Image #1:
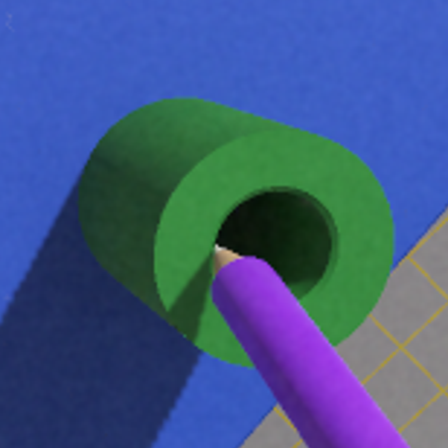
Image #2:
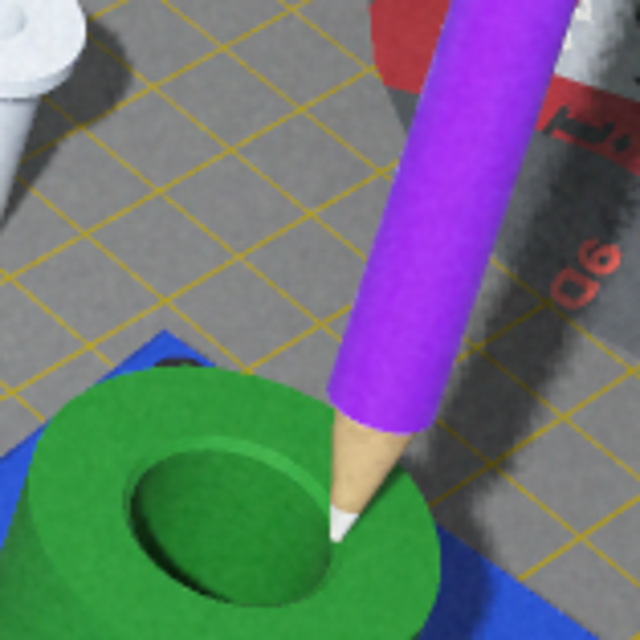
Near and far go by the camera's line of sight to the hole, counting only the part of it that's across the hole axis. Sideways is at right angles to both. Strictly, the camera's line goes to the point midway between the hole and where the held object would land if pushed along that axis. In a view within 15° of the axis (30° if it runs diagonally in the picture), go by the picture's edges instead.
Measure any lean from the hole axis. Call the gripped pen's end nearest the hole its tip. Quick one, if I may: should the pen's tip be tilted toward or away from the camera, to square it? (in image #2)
Away
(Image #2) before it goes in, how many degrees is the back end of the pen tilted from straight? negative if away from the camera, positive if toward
-11°
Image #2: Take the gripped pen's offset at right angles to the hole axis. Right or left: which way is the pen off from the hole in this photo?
It's off to the right.
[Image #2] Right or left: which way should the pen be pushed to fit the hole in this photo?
It should be pushed to the left.
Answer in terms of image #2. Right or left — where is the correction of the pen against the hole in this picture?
Left
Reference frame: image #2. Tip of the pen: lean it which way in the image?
Left
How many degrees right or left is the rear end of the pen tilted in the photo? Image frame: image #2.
3° left.
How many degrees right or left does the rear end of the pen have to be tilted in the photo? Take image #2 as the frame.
3° right.
